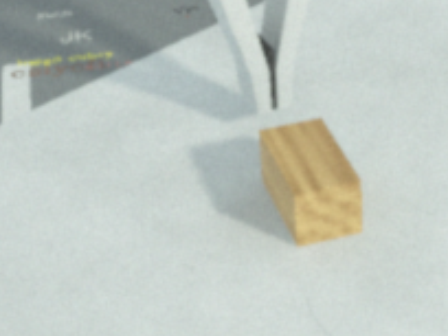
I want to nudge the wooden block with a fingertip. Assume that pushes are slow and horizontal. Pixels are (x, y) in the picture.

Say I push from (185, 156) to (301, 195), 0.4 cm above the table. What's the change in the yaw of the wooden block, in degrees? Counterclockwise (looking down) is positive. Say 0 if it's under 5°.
-33
